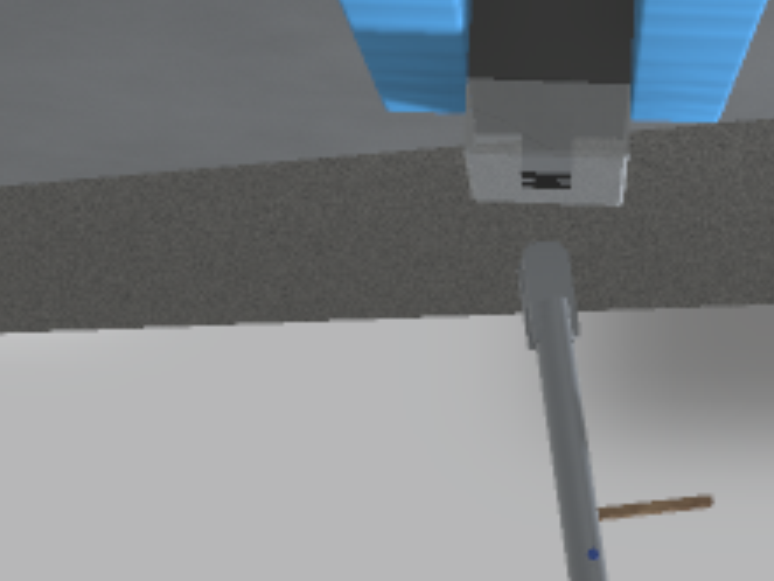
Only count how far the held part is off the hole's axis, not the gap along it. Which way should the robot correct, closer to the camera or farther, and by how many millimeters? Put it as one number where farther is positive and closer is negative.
+4 mm
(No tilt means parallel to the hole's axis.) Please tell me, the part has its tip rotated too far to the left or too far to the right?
Too far to the left.
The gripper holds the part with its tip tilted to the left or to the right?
The tip is tilted to the left.
